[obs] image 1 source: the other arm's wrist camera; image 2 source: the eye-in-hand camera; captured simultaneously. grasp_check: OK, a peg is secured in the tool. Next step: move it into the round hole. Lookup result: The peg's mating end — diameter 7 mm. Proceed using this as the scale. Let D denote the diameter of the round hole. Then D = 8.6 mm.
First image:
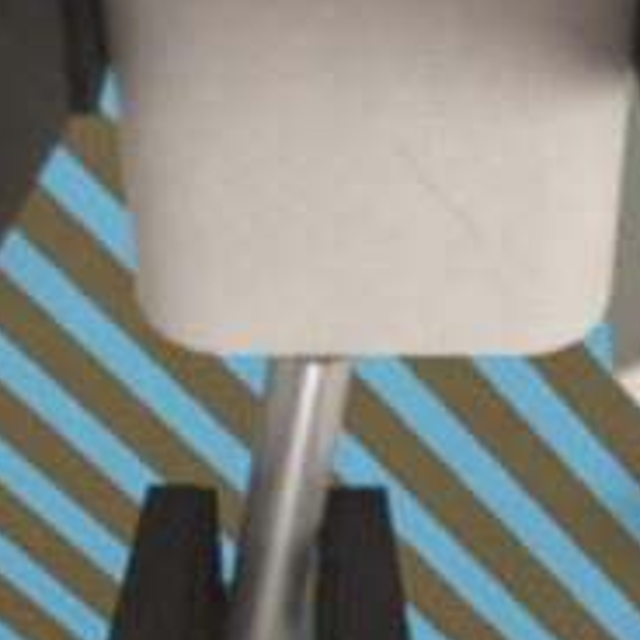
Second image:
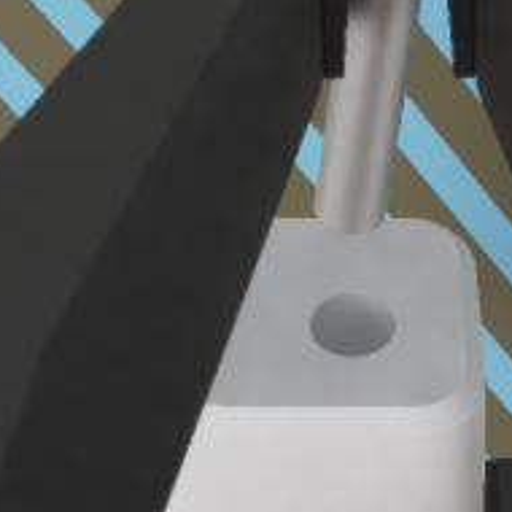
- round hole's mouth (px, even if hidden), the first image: (310, 244)
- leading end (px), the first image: (315, 330)
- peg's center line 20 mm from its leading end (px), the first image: (286, 487)
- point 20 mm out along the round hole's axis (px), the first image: (317, 417)
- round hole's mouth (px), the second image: (352, 324)
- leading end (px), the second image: (349, 209)
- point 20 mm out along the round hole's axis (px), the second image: (346, 158)
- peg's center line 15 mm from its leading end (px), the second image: (369, 81)
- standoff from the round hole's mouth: 1.22 cm
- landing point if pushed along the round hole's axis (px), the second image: (352, 307)
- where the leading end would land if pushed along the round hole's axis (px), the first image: (312, 223)

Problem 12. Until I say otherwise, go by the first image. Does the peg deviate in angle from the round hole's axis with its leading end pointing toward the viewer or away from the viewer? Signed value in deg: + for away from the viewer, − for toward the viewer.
0

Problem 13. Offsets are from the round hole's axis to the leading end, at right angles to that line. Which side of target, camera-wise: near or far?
Far.

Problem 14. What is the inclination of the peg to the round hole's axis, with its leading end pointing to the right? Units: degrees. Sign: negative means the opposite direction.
9

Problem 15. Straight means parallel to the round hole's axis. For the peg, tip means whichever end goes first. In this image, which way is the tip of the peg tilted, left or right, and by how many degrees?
Right, 9 degrees
